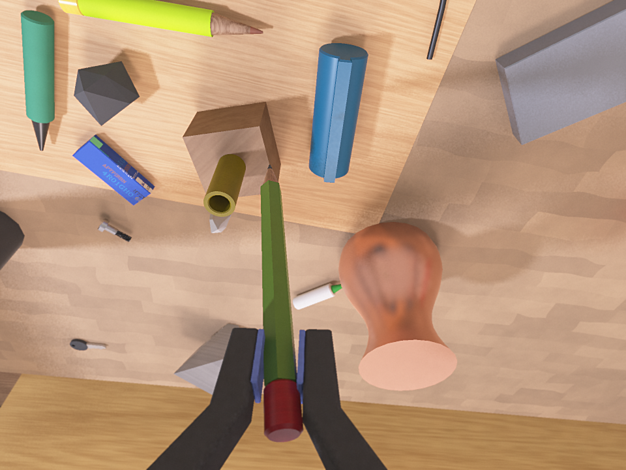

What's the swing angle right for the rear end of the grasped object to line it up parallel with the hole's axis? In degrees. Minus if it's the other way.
-7
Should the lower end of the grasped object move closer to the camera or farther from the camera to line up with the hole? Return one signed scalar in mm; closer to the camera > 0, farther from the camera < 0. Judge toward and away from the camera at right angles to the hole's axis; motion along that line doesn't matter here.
-35.0
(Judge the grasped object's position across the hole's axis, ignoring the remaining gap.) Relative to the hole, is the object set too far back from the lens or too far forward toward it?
Too far forward toward the lens, 35.0 mm.
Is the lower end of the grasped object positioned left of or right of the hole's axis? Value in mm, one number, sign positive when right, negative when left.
20.8
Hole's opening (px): (219, 204)
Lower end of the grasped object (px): (269, 165)
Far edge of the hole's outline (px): (217, 212)
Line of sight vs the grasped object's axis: 31 degrees
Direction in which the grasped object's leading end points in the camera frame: [-0.11, -0.66, 0.74]
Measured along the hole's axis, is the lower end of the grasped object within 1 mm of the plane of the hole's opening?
Yes
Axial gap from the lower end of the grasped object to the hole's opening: 0.2 mm
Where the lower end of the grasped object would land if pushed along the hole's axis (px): (269, 165)
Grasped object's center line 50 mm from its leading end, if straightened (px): (258, 226)
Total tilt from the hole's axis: 7 degrees
